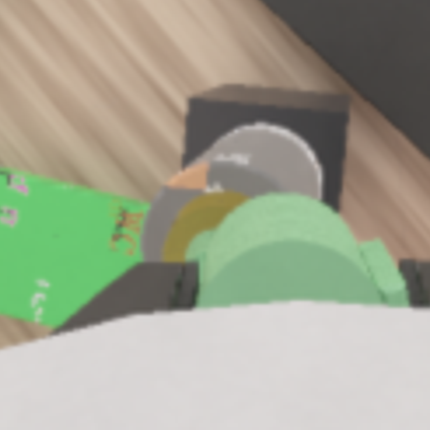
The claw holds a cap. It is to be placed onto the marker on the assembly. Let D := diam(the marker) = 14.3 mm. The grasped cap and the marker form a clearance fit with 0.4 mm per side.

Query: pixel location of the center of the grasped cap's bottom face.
[282, 269]
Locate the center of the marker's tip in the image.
[208, 269]
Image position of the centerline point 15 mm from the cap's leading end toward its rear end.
[285, 296]
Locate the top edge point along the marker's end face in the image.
[208, 250]
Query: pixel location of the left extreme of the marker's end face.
[190, 269]
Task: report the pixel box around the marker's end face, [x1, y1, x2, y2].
[190, 250, 226, 287]
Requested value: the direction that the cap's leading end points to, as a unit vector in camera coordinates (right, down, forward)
[-0.05, -0.11, 0.99]
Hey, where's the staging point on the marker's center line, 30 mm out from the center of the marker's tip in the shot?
[174, 322]
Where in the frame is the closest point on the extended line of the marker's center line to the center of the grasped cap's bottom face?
[207, 270]
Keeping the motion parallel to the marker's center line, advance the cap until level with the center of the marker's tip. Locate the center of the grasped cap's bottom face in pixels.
[283, 268]
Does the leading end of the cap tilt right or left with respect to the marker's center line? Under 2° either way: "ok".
left
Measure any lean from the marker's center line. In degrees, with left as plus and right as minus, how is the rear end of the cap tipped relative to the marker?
-4°
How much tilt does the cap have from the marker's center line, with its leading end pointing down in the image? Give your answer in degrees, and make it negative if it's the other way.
-1
